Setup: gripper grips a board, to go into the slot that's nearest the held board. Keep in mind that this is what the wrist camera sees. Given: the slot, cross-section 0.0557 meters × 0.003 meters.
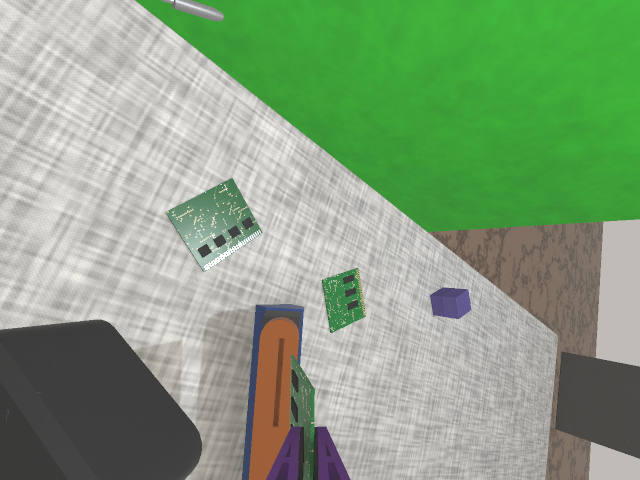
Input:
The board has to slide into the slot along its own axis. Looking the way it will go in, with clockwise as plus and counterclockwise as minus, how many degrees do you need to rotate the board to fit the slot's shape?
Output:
+3.1°

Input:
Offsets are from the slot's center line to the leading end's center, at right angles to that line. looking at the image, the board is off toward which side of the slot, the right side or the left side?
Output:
the right side

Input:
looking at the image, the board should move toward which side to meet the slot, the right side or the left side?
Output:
the left side

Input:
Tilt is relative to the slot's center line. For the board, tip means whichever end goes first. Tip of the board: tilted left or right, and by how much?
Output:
Left by 11.9°
